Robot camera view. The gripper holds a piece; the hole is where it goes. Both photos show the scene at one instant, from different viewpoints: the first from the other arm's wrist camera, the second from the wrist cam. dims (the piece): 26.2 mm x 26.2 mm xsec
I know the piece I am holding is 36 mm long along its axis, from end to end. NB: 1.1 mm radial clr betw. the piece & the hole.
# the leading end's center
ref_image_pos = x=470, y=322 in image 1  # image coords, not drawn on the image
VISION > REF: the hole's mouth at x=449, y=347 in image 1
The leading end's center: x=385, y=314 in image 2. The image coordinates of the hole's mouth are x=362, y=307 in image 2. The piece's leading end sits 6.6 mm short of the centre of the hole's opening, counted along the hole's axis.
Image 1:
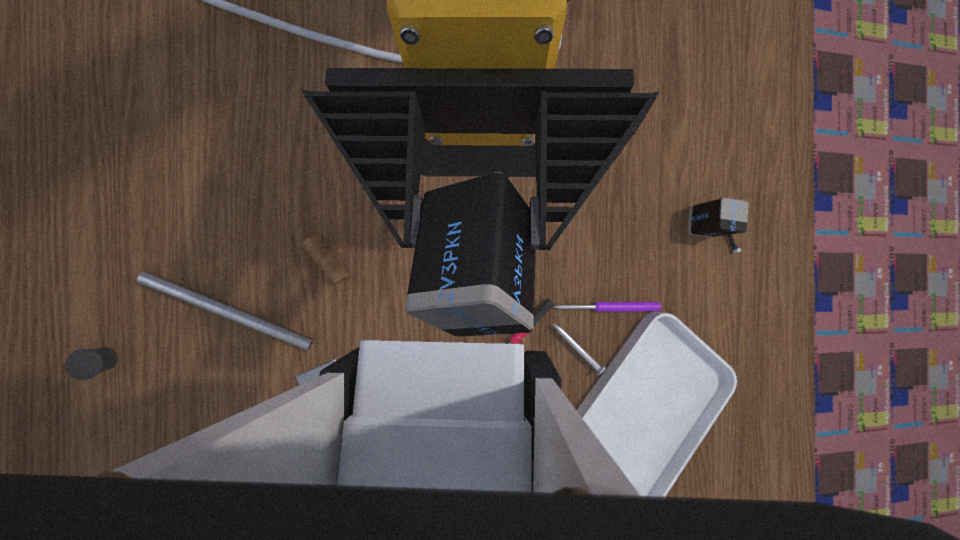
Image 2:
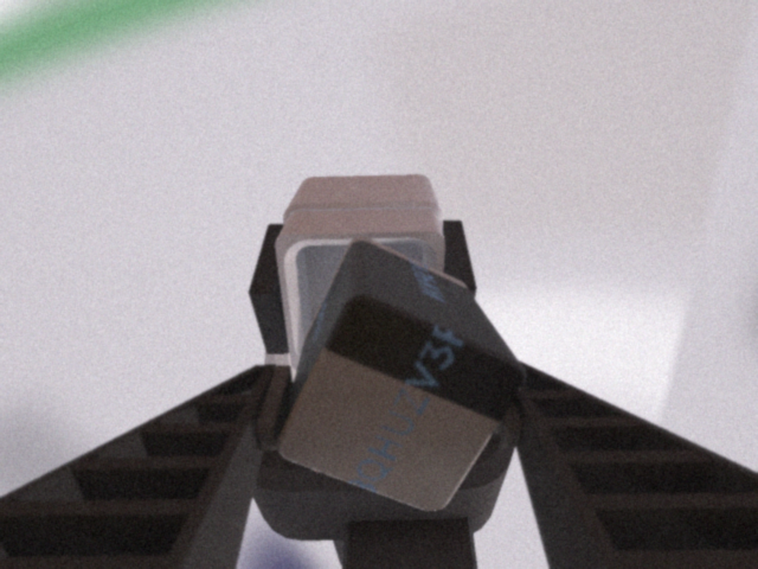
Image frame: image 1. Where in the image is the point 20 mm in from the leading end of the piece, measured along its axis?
x=477, y=254
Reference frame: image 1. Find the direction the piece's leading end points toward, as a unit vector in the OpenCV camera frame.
[-0.08, 0.92, -0.39]
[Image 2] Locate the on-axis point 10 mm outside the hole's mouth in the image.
x=360, y=332
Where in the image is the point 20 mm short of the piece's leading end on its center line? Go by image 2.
x=392, y=358
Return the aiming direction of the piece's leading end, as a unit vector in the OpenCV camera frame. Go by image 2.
[-0.04, -0.30, 0.95]
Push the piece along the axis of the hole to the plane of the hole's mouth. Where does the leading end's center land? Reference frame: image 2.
x=385, y=299
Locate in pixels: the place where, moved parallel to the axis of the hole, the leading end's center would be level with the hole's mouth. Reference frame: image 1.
x=470, y=348
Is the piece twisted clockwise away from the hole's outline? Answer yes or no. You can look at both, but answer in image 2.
Yes
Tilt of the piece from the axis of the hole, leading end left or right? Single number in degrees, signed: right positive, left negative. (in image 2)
-2.4
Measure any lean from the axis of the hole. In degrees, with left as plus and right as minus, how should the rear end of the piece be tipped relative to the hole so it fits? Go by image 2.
+2.4°
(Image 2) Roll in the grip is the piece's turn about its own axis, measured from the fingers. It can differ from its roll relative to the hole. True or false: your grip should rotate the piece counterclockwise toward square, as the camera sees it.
True
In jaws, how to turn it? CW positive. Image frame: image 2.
-27.3°
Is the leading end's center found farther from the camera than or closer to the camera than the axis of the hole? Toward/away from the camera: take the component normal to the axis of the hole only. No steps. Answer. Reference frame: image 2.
closer
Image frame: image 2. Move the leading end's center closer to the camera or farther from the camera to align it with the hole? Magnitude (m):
0.0023 m farther
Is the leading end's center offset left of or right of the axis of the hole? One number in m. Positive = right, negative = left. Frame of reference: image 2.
0.0049
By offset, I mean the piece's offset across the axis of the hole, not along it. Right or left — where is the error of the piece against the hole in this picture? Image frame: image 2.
Right
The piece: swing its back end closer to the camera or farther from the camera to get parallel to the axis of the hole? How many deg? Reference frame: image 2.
9.3 deg farther
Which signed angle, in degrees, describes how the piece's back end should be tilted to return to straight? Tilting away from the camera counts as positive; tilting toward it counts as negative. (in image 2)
+9.3°
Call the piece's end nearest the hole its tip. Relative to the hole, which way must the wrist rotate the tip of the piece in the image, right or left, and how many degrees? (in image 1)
Right, 3.7 degrees
